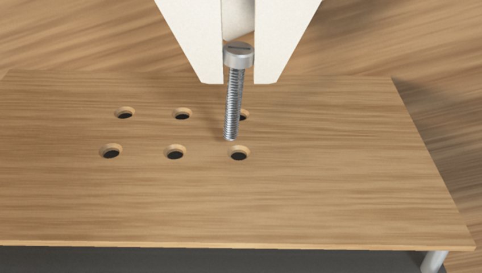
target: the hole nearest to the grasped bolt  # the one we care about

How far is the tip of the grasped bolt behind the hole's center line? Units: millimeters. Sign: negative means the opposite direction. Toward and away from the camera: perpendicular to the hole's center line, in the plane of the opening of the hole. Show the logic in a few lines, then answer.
Tip at (230, 136), hole at (238, 152)
Gap along the axis ≈ 6.2 mm
Pushed straight in, it lands at (230, 150)
Its miss has a component of 2.4 px away from the viewer
Scale that way ≈ 1.93 px/mm
Offset = 2.4 / 1.93 = 1.2 mm
Final answer: +1.2

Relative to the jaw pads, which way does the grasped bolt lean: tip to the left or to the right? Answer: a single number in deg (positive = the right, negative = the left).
-6

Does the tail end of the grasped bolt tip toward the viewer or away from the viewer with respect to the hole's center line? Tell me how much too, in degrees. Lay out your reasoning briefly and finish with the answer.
If it were straight, the grasped bolt would be seen about 50° from end-on
It's seen about 51° from end-on
Its tail end leans 51 - 50 = 1° away from the viewer, so its tip points toward the viewer
Final answer: away, 1 degree

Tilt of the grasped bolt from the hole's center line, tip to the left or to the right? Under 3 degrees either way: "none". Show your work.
Tip at (230, 136)
30 mm back along its center line: (238, 57)
If it were straight, that would be at (230, 57)
The difference has a component of 8.0 px to the right
At about 3.43 px/mm, that's 8.0 / 3.43 = 2.3 mm
Its tail end leans asin(2.3 / 30) = 4° that way, so its tip points to the left
Final answer: left

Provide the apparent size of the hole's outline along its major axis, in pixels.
17 px

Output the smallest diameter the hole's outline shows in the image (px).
11 px

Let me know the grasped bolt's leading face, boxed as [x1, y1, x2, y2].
[223, 131, 237, 141]

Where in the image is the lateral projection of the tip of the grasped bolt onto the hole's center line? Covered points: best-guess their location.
(239, 138)
